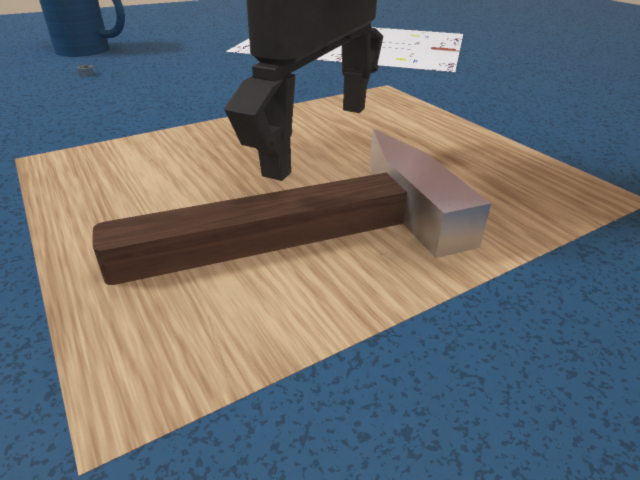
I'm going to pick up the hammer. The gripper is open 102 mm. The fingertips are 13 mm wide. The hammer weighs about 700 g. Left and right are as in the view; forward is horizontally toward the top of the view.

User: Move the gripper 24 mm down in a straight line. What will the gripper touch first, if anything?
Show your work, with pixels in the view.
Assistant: Path of the gripper's tip: [320, 137] to [320, 170]
Height above the table: 40 mm to 16 mm
After 18 mm, a finger hits the hammer at [290, 200].
Answer: The hammer
